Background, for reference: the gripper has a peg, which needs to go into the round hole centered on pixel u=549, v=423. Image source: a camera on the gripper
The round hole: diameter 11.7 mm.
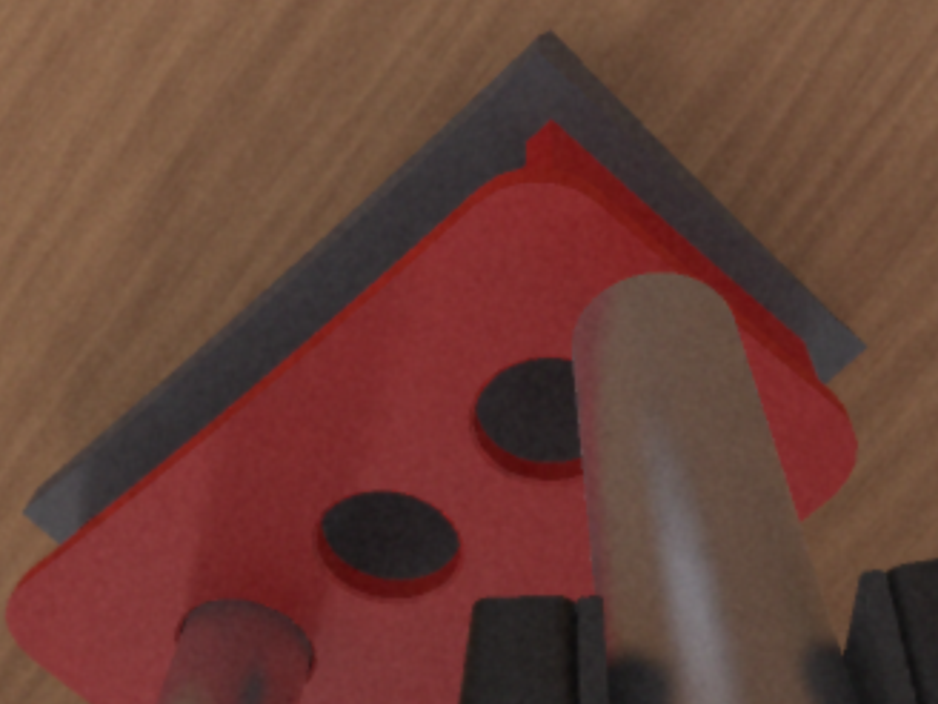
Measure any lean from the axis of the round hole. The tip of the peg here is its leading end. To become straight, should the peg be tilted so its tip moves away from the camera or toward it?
It should be tilted so its tip moves away from the camera.
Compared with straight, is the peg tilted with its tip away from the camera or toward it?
It's tilted with its tip toward the camera.
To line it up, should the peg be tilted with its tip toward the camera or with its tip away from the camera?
Tilt it 2.5° with its tip away from the camera.
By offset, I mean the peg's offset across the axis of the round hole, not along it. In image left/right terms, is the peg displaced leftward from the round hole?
No
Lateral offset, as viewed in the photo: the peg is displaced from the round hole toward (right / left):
Right
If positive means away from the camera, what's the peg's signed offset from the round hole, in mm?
-11.7 mm
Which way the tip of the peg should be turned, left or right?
It should be turned to the right.
